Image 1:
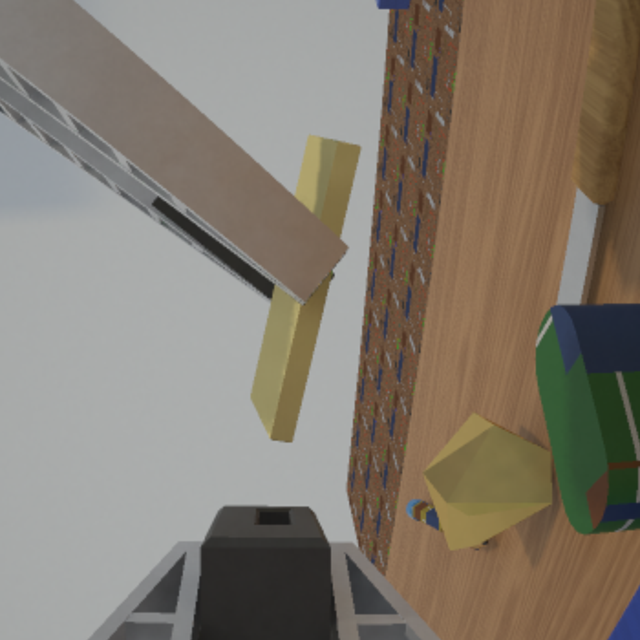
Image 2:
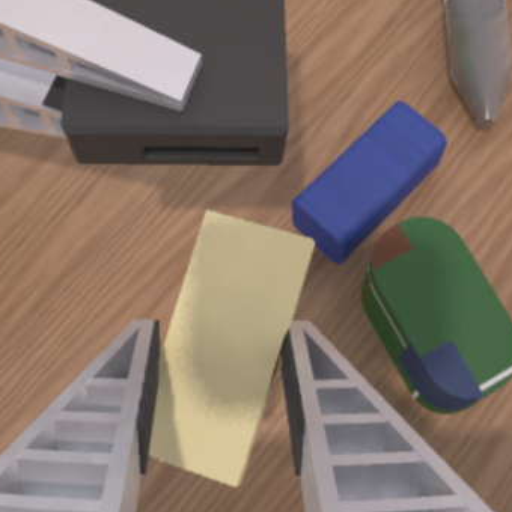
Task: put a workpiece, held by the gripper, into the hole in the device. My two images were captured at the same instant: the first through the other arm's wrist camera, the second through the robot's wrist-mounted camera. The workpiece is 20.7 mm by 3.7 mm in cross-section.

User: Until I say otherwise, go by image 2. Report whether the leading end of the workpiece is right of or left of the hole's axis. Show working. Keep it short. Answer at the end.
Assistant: Tip at (260, 225), hole at (201, 153)
Gap along the axis ≈ 14.8 mm
Pushed straight in, it lands at (259, 152)
Its miss has a component of 58.5 px right
Scale that way ≈ 5.23 px/mm
Offset = 58.5 / 5.23 = 11.2 mm
So: Right
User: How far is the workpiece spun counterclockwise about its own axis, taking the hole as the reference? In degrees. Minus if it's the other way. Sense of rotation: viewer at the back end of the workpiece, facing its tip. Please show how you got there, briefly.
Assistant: Across its tip, its midline runs from (208, 211) to (314, 240)
Matched to the hole, that would run from (207, 209) to (314, 241)
So it's rolled about 12° counterclockwise
So: +12
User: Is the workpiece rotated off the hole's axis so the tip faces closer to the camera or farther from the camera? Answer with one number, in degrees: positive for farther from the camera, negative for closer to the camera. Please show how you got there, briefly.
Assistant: If it were straight, the workpiece would be seen about 72° from end-on
It's seen about 83° from end-on
Its back end leans 83 - 72 = 11° farther from the camera, so its tip points closer to the camera
So: -11
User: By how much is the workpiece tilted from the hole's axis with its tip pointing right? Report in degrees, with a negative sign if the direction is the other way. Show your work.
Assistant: Tip at (260, 225)
30 mm back along its center line: (212, 381)
If it were straight, that would be at (262, 388)
The difference has a component of 49.3 px left
At about 5.64 px/mm, that's 49.3 / 5.64 = 8.7 mm
Its back end leans asin(8.7 / 30) = 17° that way, so its tip points right
So: +17
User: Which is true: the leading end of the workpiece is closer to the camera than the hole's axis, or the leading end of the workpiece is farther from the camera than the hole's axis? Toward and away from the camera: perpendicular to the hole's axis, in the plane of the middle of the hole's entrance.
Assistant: Closer
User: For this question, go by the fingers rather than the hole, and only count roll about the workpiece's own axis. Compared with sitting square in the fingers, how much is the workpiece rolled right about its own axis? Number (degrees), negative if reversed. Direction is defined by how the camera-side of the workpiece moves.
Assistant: -14
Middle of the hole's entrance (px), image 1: (274, 515)
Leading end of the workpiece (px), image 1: (269, 419)
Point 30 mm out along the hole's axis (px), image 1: (276, 321)
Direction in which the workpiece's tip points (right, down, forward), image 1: [-0.21, 0.94, 0.26]
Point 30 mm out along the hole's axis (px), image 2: (198, 307)
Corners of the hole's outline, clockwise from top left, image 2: (143, 147), (259, 148), (257, 159), (145, 158)
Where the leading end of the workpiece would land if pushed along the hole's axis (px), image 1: (269, 508)
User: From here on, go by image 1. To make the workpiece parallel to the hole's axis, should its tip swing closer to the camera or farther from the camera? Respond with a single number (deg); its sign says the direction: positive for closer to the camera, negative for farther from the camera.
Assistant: +17
